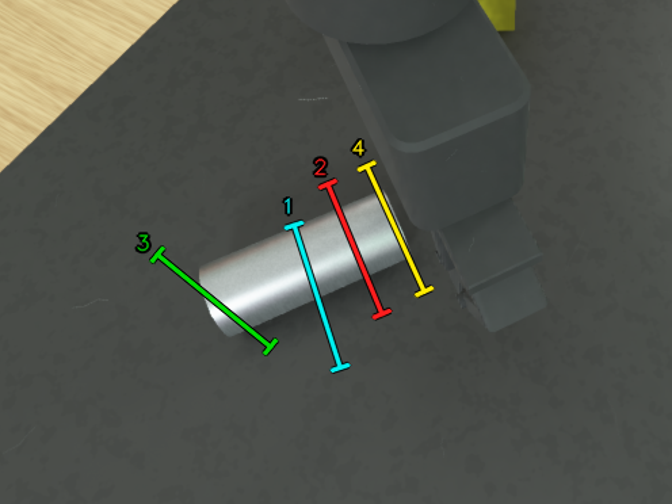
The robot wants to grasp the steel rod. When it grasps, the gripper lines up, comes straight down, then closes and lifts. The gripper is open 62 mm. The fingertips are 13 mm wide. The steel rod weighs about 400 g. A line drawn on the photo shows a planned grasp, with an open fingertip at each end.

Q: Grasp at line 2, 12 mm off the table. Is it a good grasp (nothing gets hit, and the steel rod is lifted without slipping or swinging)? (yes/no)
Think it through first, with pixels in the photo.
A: Open fingertips: (327, 184) and (382, 314)
Way in: clear.
The fingers overlap it by 17 mm from their tips.
Width at the pads: 28 mm
Once gripped, the pads press on it head-on.
Weight: about 400 g
Center of mass: (309, 260), 18 mm horizontally from the middle of where it's gripped
The pads can hold that.
Answer: yes
